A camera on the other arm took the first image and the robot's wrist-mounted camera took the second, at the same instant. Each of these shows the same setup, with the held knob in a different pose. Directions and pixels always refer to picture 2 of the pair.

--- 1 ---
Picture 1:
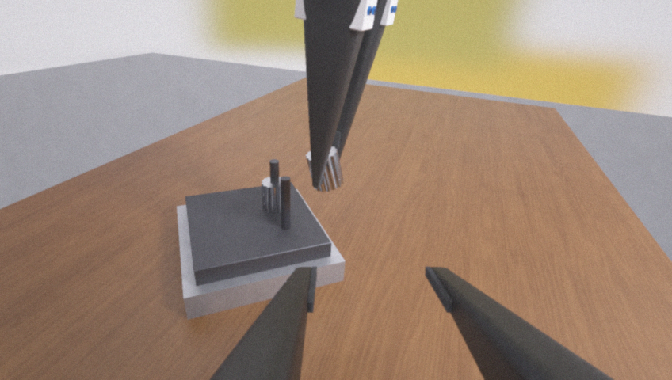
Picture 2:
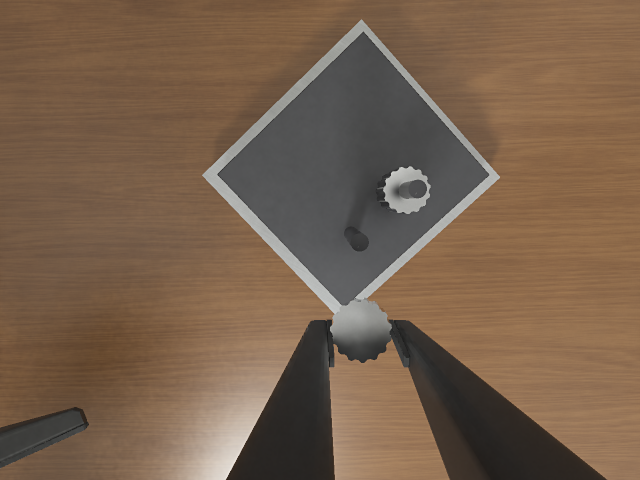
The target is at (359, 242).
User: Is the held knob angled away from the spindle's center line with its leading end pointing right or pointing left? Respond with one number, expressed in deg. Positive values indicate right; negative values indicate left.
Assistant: 7.5

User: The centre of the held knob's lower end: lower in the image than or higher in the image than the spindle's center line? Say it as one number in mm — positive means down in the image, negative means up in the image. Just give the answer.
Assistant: 32

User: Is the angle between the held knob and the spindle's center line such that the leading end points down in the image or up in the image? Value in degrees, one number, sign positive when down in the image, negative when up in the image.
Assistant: 12.7

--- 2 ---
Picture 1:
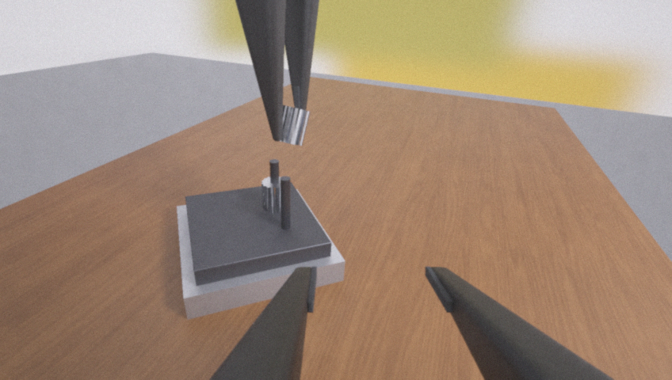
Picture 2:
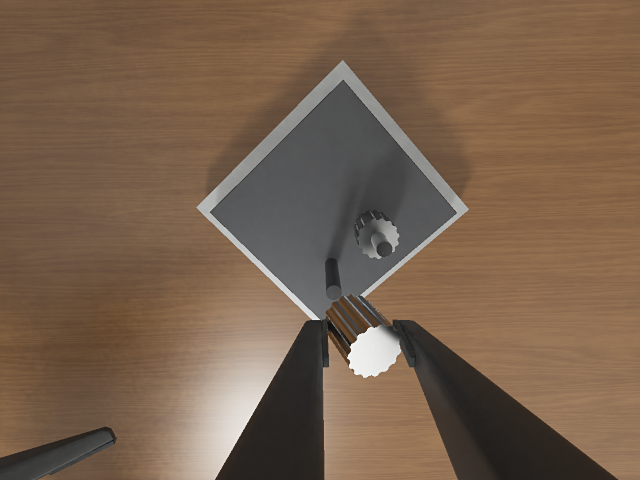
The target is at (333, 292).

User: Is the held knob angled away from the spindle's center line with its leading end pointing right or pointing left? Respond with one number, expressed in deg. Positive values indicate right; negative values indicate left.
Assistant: -19.2

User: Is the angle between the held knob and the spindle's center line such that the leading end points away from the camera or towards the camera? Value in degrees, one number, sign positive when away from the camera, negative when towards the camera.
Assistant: -6.9
